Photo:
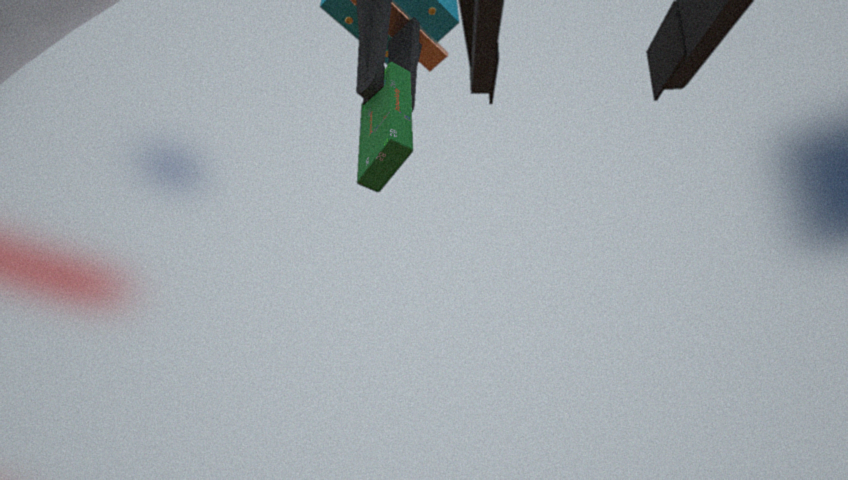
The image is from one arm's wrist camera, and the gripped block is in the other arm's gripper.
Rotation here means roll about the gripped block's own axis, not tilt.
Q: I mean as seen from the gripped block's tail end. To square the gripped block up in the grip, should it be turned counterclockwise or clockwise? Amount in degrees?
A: 12° counterclockwise
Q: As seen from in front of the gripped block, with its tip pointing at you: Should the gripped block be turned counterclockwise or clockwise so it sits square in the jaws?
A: clockwise
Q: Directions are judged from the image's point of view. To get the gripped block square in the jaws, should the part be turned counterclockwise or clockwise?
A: clockwise
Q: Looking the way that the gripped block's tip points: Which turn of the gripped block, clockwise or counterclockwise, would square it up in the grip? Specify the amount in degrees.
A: 12° counterclockwise
